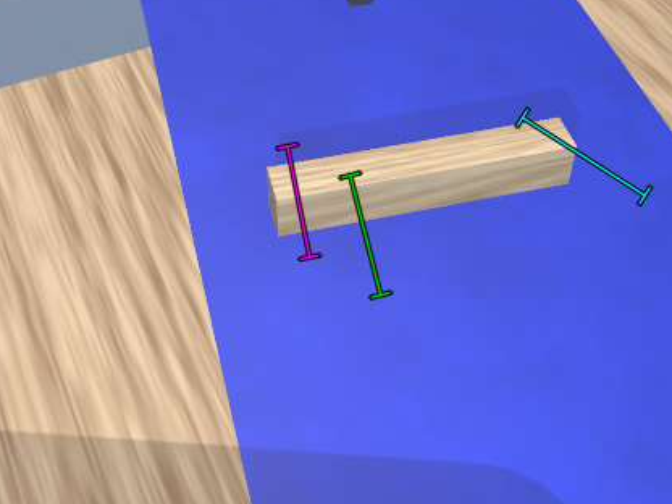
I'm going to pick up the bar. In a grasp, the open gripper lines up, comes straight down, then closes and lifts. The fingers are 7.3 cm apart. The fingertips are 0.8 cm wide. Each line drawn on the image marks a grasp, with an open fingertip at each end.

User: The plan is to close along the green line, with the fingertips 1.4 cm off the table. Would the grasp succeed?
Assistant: No
